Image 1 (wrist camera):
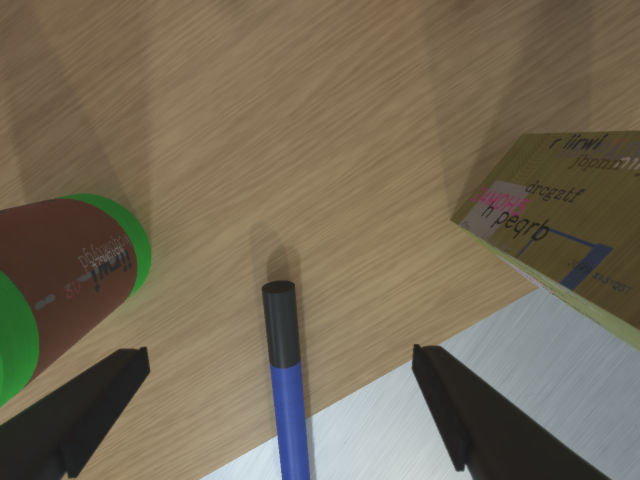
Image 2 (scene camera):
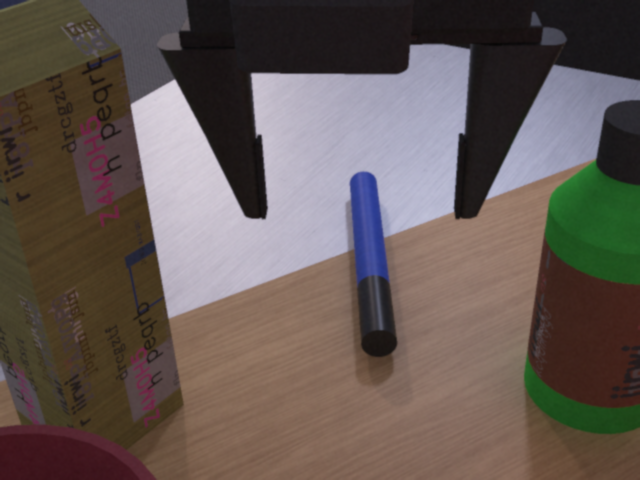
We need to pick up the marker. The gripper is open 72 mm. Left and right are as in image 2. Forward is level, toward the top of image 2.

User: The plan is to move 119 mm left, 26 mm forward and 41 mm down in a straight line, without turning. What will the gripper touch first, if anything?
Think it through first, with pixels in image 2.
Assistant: Path of the gripper's tip: (360, 214) to (88, 269)
Height above the table: 84 mm to 42 mm
After 39 mm, a finger hits the carton at (68, 77).
Answer: The carton
